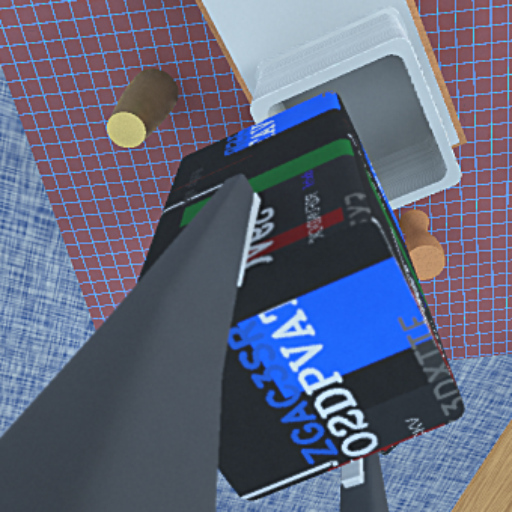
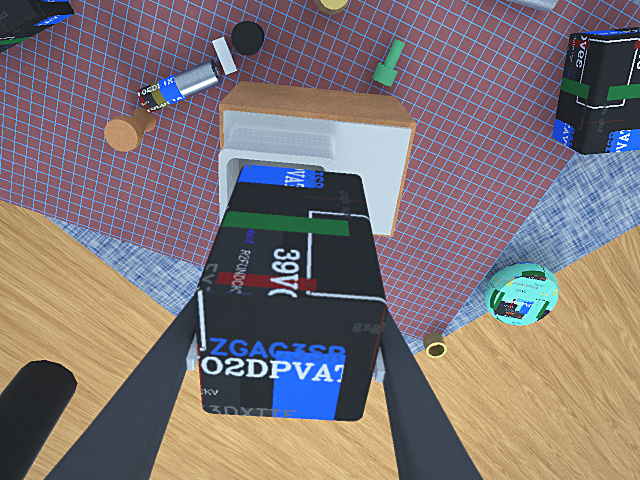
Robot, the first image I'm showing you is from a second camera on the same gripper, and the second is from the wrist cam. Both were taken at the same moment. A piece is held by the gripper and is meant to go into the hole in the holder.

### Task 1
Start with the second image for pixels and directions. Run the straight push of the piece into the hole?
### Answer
No. Swing the piece's tail end 4° toward the camera, pivoting on its tip. Move the piece 13.5 mm left and 21.8 mm away from the camera. Then slide it straight in.
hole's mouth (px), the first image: (359, 144)
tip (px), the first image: (293, 196)
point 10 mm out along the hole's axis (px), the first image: (360, 153)
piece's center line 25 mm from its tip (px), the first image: (295, 232)
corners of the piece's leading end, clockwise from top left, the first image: (176, 160), (335, 87), (401, 229), (256, 291)
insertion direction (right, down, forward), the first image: [-0.04, -0.45, 0.89]
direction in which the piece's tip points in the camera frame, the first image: [-0.10, -0.42, 0.90]
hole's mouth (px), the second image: (275, 207)
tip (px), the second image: (298, 221)
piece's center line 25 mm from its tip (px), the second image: (295, 250)
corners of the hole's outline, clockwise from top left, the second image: (226, 157), (327, 166), (318, 252), (227, 245)
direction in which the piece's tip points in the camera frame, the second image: [0.00, -0.54, 0.84]
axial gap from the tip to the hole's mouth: 57.7 mm
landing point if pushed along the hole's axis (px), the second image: (301, 178)
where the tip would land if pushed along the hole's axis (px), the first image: (298, 133)
